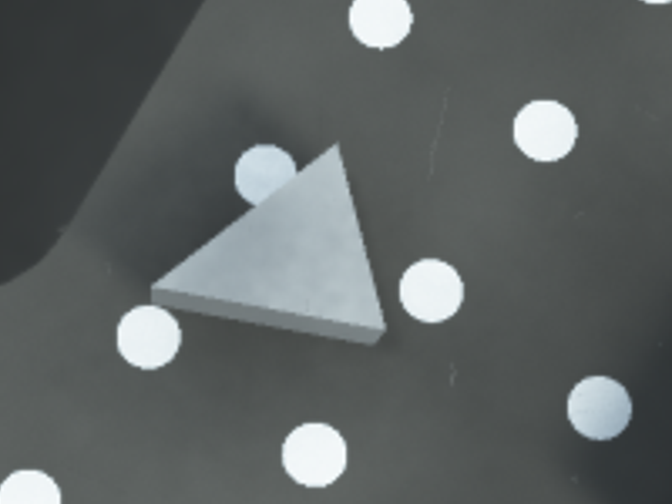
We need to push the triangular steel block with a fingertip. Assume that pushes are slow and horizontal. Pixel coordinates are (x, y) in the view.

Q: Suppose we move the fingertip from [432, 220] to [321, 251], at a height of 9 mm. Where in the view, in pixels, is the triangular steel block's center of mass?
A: [287, 262]

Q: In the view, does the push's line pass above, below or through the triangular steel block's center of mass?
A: Through it

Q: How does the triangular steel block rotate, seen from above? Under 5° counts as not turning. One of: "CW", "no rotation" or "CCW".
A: no rotation
